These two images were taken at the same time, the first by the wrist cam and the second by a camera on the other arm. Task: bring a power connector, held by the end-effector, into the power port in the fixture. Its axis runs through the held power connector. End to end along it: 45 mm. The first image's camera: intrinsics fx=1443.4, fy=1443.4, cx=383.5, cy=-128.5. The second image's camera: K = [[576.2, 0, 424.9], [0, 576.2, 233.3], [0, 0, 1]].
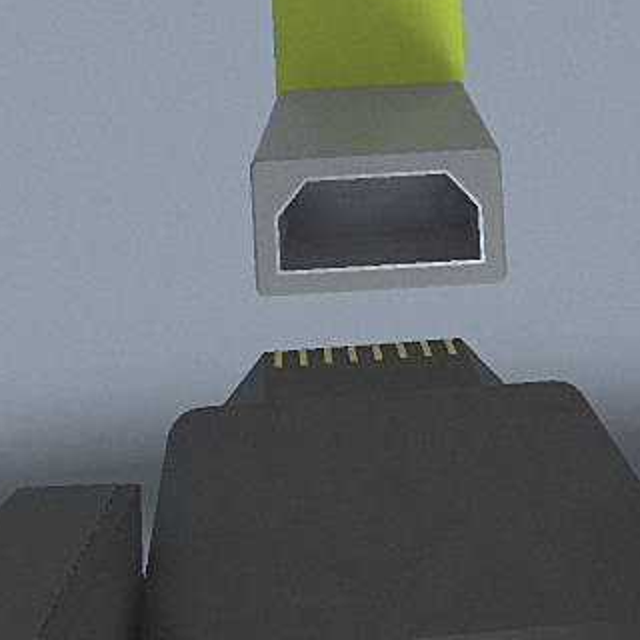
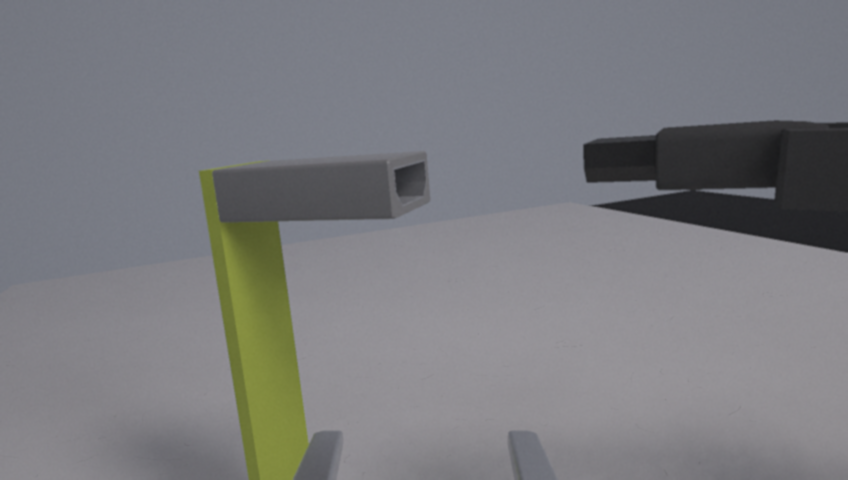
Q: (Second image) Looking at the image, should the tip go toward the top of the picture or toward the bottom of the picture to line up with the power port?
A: down

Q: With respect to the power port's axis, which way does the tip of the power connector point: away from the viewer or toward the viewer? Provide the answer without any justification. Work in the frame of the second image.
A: away

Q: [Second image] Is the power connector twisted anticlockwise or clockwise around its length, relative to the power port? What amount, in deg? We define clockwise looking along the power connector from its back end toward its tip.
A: 0 degrees

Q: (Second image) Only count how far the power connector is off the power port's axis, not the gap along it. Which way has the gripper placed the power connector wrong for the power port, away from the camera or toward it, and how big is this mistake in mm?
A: Away from the camera, 1.5 mm.

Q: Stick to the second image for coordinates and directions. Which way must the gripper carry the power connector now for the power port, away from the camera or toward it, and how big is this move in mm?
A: Toward the camera, 1.5 mm.

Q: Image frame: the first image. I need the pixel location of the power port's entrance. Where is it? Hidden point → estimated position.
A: (378, 221)

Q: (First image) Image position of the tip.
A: (365, 404)

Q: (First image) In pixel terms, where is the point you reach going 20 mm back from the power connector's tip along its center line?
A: (390, 519)

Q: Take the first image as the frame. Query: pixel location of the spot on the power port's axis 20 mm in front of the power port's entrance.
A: (381, 270)

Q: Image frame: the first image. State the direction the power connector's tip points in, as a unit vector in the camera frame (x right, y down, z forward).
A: [-0.09, 0.02, 1.00]

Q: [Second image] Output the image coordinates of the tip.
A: (590, 160)

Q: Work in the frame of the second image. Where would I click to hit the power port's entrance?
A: (411, 182)

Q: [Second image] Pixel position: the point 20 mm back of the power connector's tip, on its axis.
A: (683, 155)

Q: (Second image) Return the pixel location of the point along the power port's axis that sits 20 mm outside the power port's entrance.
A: (485, 179)

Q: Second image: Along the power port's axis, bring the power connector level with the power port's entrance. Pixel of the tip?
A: (413, 169)

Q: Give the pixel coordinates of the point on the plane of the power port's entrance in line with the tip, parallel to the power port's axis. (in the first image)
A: (362, 252)

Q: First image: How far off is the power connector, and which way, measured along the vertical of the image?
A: 3.3 mm toward the bottom
